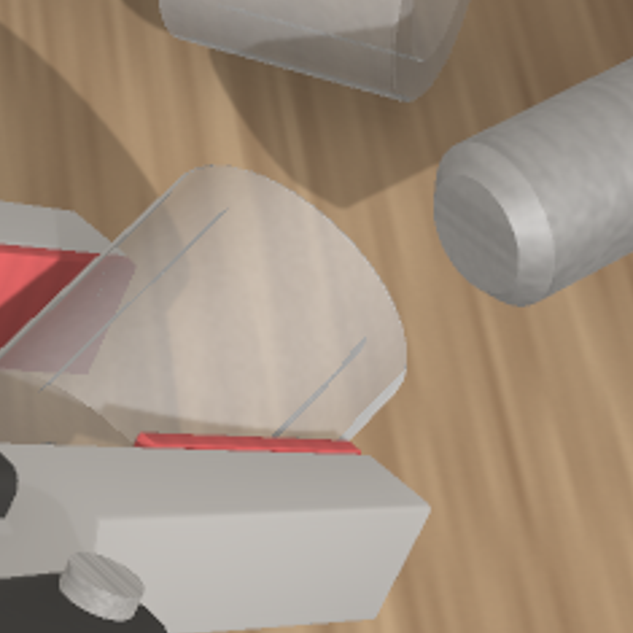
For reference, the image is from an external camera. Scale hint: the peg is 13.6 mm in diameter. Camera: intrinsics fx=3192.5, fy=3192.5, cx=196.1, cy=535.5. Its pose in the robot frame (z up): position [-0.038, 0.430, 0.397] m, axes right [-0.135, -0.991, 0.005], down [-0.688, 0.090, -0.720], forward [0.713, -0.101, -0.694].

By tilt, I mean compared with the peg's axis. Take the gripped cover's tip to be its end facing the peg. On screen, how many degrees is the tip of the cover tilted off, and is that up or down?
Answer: 16°, up
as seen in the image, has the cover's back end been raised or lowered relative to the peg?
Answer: it's been lowered.
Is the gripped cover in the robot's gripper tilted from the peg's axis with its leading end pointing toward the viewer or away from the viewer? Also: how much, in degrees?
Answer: away, 1 degree
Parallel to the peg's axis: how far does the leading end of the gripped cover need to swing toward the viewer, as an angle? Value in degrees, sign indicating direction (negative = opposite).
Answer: 1
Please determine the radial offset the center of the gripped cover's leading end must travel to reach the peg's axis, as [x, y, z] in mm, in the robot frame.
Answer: [0.2, 0.1, -4.7]
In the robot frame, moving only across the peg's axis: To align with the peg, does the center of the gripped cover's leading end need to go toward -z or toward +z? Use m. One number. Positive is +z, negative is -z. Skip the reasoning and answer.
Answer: -0.0047
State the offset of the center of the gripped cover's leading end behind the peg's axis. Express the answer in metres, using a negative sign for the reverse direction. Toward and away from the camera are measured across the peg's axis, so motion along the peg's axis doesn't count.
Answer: -0.0037
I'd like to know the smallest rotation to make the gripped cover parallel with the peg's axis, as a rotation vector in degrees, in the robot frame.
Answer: [9, 5, -12]
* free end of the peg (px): [475, 234]
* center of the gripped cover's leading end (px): [288, 284]
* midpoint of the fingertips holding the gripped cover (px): [215, 406]
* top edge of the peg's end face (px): [446, 176]
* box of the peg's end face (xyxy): [433, 174, 519, 293]
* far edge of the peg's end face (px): [444, 249]
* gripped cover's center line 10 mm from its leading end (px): [201, 371]
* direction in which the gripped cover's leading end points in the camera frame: [0.63, -0.65, 0.43]
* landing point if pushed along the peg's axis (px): [482, 187]
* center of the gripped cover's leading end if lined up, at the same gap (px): [284, 332]
